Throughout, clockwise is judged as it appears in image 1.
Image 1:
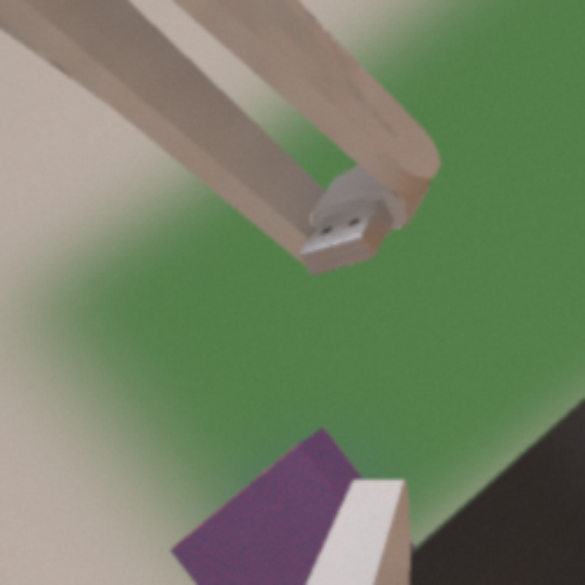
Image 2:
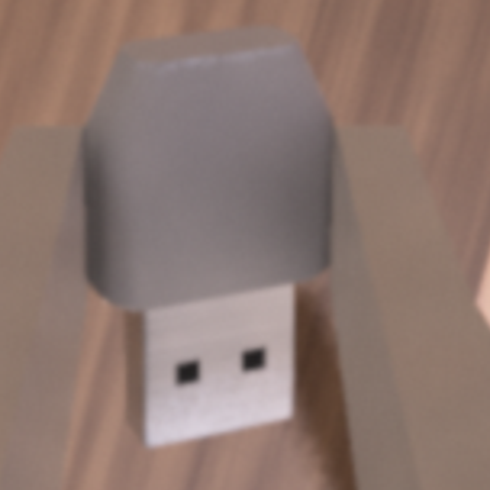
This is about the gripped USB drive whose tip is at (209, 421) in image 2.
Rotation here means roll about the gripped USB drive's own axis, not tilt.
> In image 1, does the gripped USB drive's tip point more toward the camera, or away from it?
Toward
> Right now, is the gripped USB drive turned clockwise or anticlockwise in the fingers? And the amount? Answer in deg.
22.6° clockwise
